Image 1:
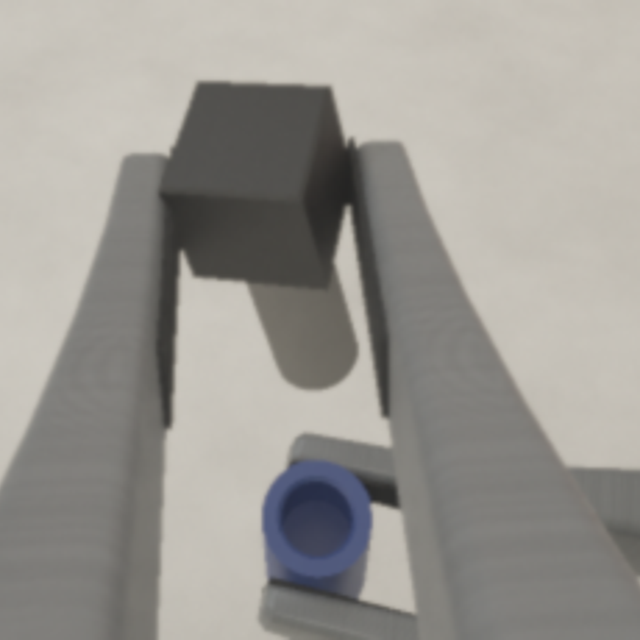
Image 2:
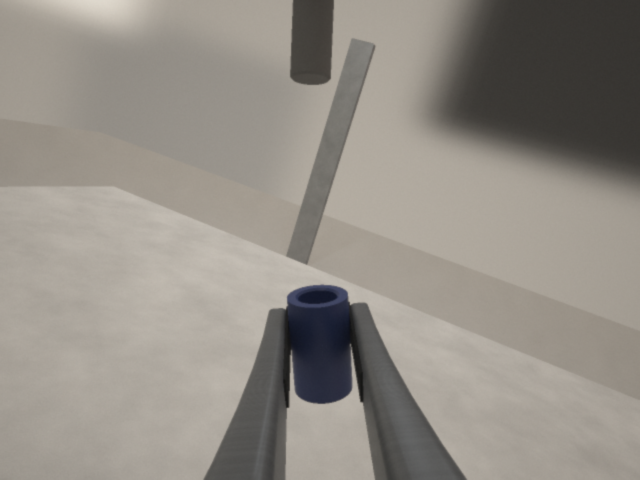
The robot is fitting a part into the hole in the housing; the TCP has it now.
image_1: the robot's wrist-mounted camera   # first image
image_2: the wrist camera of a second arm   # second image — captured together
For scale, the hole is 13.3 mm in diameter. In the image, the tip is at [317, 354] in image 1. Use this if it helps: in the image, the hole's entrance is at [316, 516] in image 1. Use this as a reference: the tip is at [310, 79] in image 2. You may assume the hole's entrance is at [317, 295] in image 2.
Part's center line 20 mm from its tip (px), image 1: [291, 274]
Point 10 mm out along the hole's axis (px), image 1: [317, 499]
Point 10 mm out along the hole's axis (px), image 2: [315, 267]
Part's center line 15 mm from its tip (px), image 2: [312, 28]
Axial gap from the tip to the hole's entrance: 68.6 mm
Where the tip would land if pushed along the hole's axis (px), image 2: [324, 294]
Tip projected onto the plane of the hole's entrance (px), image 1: [315, 503]
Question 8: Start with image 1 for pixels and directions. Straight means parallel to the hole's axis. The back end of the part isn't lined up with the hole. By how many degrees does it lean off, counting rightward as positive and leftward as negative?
-10°
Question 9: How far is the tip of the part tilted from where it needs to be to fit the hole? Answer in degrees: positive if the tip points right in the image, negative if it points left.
+10°
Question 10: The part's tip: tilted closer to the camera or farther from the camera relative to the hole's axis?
Closer
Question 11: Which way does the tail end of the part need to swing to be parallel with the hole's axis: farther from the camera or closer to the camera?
Closer
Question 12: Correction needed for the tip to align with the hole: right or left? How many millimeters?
0.3 mm right
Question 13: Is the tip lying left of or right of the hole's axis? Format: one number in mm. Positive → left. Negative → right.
+0.3
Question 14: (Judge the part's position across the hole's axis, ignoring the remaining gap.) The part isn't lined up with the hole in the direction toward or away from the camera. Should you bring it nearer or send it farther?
Nearer
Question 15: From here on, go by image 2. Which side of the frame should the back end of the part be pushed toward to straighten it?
Left
